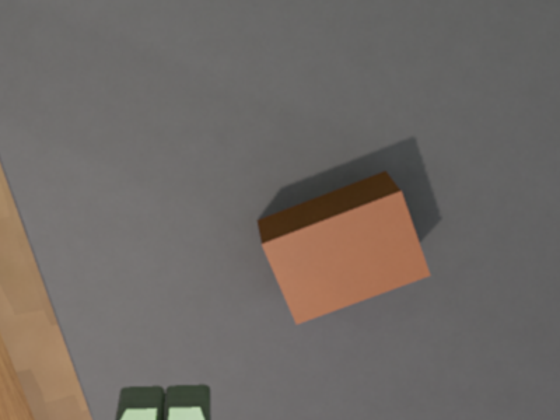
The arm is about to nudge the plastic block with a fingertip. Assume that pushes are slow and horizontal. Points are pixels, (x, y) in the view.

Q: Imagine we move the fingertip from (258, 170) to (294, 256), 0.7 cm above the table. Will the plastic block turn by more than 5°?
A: Yes

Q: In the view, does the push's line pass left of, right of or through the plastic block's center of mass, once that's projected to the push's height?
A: Left of it

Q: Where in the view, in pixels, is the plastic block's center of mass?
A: (341, 247)
